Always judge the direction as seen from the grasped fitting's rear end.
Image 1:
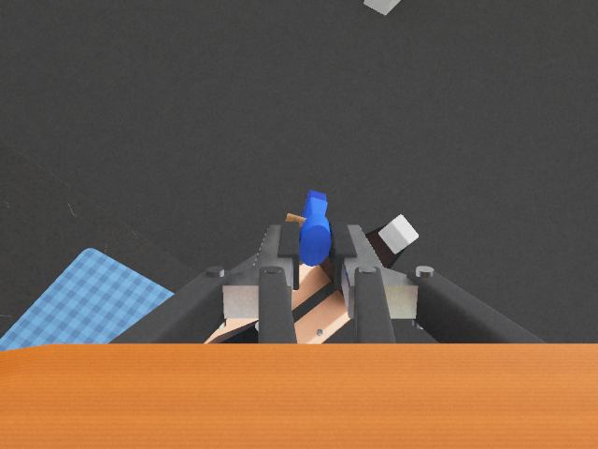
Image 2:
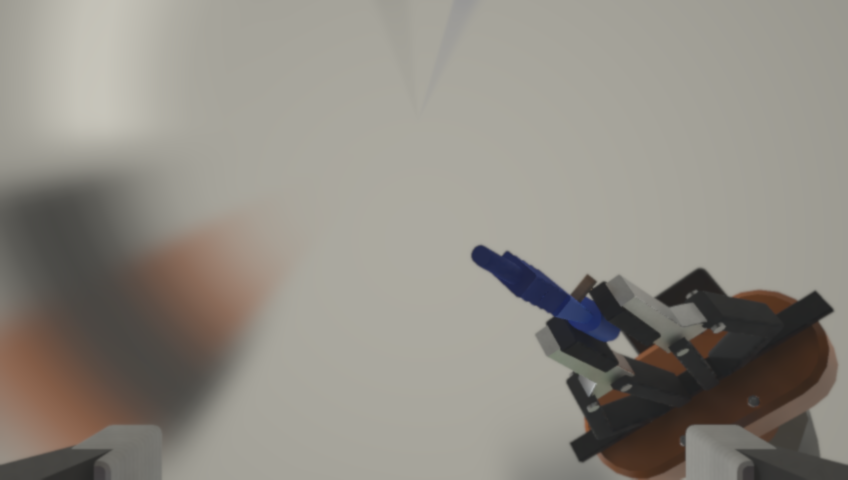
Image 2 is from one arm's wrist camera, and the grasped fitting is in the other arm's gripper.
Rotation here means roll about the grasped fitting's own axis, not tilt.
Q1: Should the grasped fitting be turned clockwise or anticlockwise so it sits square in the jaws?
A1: anticlockwise
